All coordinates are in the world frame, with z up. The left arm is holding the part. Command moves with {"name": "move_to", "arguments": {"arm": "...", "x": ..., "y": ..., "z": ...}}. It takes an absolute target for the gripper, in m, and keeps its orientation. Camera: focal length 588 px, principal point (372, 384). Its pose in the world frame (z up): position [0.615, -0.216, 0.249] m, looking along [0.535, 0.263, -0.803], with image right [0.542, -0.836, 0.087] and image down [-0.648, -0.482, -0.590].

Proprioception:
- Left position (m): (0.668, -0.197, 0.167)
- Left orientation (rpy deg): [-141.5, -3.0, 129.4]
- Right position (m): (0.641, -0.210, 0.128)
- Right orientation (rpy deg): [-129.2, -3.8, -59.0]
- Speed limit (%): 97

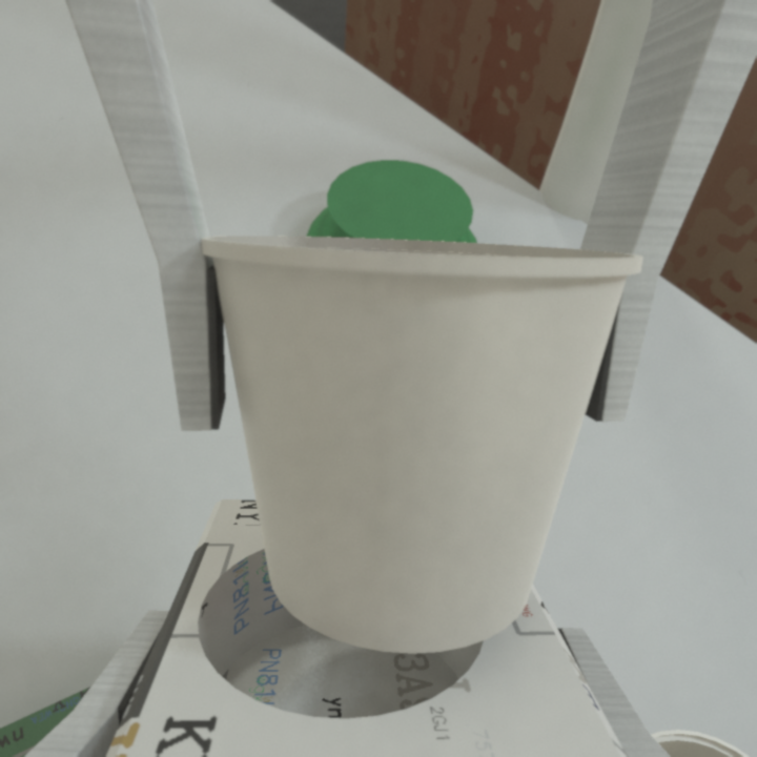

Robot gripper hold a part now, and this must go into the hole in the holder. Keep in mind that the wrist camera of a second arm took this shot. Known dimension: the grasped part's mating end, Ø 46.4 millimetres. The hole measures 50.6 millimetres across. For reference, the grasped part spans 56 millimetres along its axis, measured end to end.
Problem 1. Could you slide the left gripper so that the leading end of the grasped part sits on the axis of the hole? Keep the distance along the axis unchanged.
{"name": "move_to", "arguments": {"arm": "left", "x": 0.661, "y": -0.190, "z": 0.168}}
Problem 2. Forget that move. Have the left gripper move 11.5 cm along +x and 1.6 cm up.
{"name": "move_to", "arguments": {"arm": "left", "x": 0.783, "y": -0.197, "z": 0.183}}
